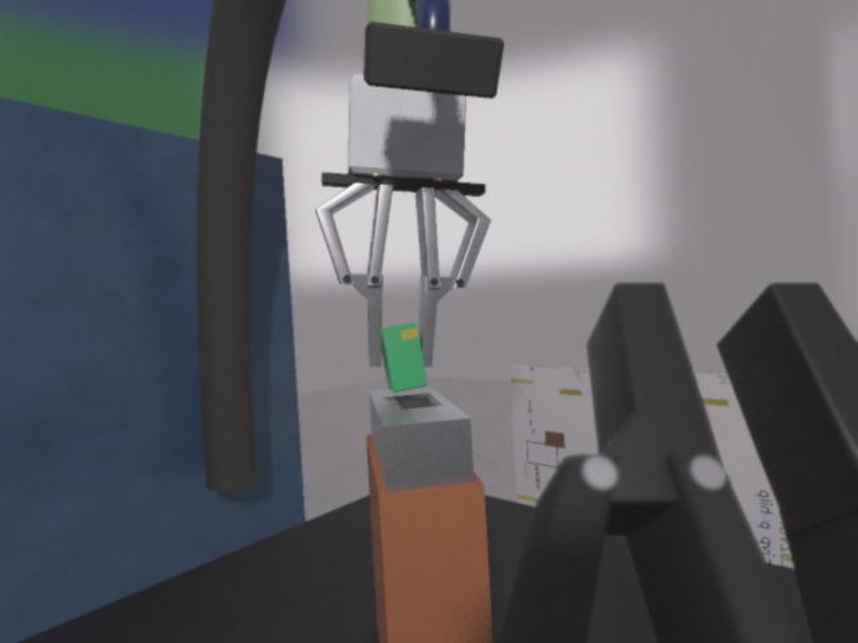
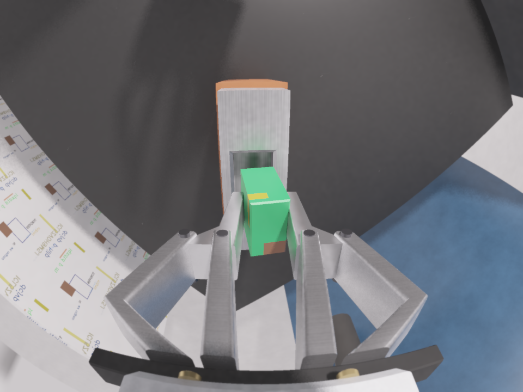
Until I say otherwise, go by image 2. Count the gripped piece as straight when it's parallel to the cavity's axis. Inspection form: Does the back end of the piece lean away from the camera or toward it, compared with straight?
The back end leans 6° away from the camera.
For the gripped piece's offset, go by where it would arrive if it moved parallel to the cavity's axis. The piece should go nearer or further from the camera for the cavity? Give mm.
Nearer, 3 mm.
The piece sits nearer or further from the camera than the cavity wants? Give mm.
Further, 3 mm.
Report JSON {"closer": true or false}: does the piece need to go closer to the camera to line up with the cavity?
{"closer": true}
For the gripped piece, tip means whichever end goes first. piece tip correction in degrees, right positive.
6
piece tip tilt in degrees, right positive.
-6
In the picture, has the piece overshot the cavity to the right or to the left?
It has overshot to the right.
